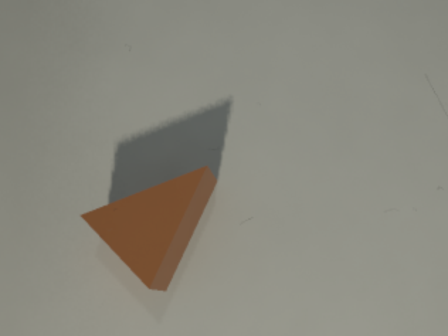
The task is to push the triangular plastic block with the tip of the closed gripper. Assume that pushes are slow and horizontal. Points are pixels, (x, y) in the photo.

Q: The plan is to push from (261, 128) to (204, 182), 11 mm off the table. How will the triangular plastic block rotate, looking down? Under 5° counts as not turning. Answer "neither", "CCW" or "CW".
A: neither
